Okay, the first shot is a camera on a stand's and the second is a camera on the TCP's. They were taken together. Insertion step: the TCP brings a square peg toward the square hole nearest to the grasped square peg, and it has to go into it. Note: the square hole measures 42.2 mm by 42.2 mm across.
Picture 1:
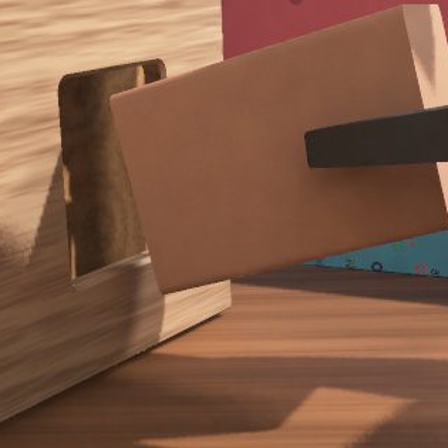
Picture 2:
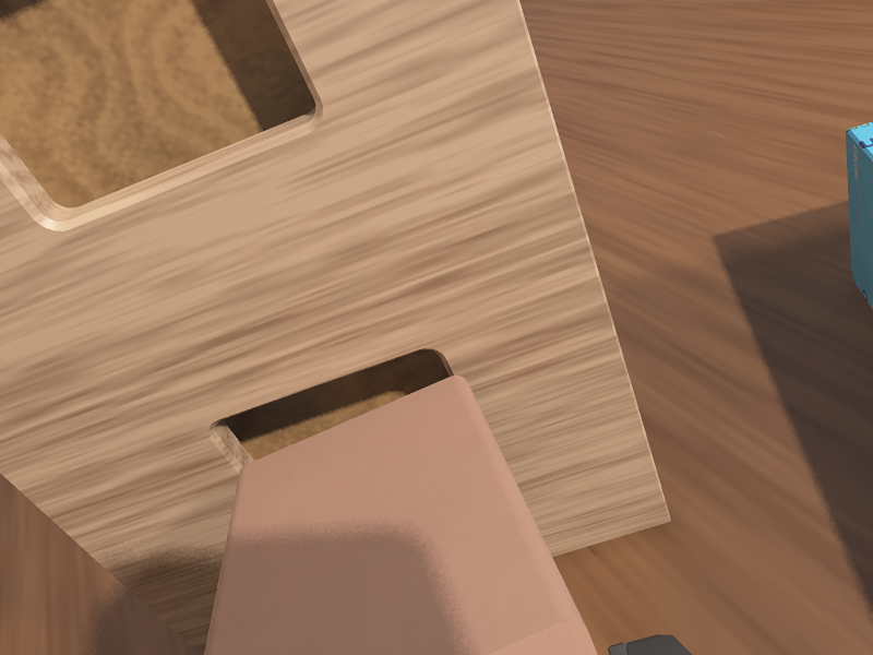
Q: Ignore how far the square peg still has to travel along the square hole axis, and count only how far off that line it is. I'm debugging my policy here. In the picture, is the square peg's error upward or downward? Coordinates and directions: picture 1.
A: Downward
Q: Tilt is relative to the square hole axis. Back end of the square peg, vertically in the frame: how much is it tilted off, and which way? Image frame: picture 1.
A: 15°, up
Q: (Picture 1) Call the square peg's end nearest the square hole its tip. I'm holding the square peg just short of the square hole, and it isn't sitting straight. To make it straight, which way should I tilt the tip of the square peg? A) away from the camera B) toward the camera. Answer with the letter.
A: A
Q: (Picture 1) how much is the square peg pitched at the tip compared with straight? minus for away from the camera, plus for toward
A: +8°
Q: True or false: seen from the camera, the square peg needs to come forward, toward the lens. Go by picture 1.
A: True
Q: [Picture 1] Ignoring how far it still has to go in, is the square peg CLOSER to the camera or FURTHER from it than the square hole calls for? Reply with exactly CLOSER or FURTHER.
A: FURTHER
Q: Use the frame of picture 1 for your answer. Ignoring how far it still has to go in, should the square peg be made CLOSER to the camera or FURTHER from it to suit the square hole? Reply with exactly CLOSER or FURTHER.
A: CLOSER
